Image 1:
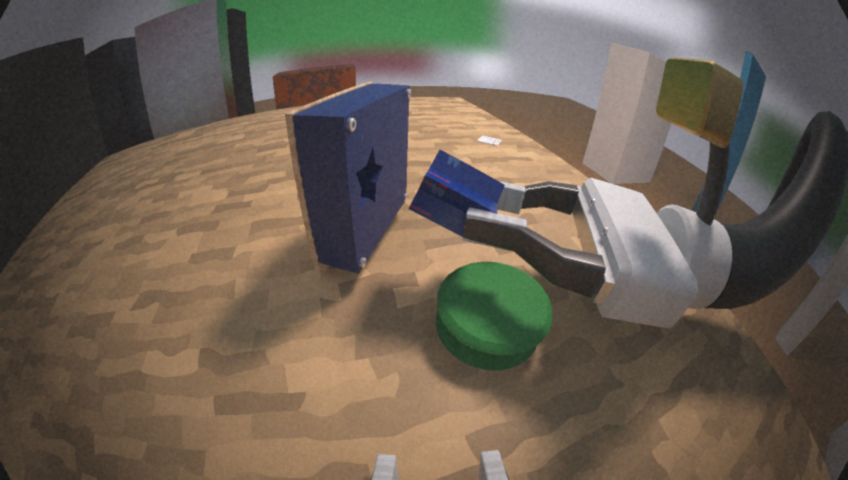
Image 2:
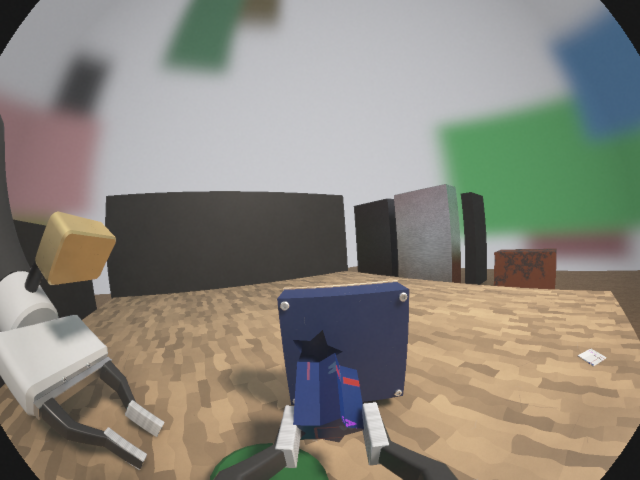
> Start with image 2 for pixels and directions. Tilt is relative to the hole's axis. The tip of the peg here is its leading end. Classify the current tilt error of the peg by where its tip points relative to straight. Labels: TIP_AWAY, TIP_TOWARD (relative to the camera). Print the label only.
TIP_TOWARD

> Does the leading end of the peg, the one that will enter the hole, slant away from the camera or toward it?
toward

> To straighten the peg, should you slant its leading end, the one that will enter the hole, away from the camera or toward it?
away

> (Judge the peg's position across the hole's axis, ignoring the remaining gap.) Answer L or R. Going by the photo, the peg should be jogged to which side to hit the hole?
L

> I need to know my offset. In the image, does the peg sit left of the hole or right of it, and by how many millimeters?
Right of it, 7.1 mm

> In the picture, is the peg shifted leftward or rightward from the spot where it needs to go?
It's shifted rightward.

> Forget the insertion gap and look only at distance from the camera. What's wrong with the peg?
Too close to the camera.

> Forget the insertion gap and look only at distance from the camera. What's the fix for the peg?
Move it away from the camera.

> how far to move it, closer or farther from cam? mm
farther, 2.6 mm

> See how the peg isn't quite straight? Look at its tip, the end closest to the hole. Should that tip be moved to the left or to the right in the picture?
Right

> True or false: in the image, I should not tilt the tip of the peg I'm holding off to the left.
True
